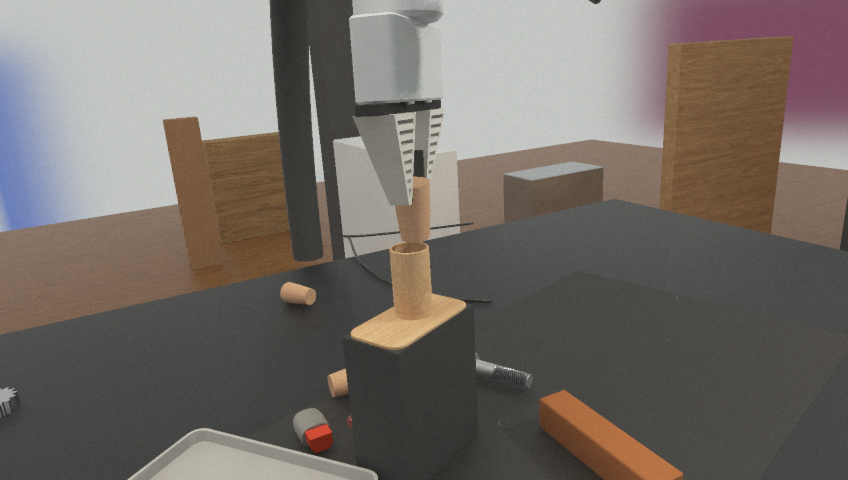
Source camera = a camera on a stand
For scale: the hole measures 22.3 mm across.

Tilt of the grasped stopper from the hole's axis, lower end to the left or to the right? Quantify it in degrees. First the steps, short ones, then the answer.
Lower end at [415, 237]
20 mm back along its center line: [412, 207]
If it were straight, that would be at [413, 206]
The difference has a component of 0.6 px to the left
At about 1.62 px/mm, that's 0.6 / 1.62 = 0.4 mm
Its back end leans asin(0.4 / 20) = 1° that way, so its lower end points to the right
Final answer: right, 1°
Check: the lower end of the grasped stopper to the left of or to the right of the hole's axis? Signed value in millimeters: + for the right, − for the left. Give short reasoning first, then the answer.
Lower end at [415, 237], hole at [409, 247]
Gap along the axis ≈ 7.1 mm
Pushed straight in, it lands at [416, 247]
Its miss has a component of 7.1 px to the right
Scale that way ≈ 1.58 px/mm
Offset = 7.1 / 1.58 = 4.5 mm
Final answer: +4.5
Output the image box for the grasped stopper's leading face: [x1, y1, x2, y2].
[401, 231, 429, 242]
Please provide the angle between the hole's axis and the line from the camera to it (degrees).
72°
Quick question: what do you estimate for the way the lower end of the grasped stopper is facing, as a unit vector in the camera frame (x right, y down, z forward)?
[0.07, 0.91, 0.40]
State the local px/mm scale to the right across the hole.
1.6
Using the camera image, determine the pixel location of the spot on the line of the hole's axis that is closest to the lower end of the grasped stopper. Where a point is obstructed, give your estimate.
[408, 236]
